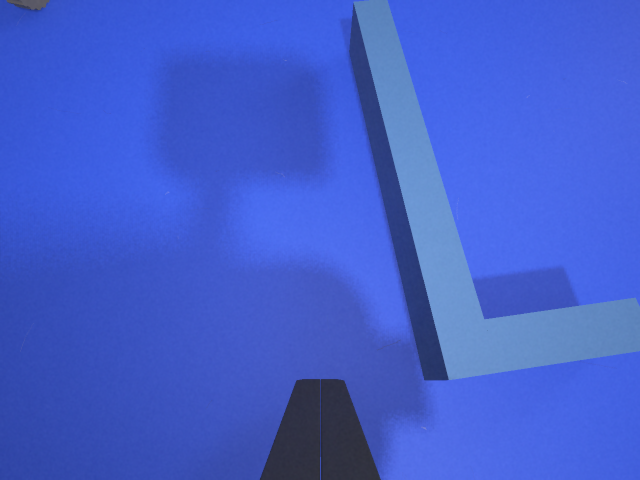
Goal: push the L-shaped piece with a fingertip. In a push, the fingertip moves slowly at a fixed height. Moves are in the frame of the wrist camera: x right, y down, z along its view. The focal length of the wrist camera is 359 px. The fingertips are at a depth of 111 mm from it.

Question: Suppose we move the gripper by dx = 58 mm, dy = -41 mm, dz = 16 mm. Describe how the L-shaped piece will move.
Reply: It slides, and turns counterclockwise by about 25° (seen from above).
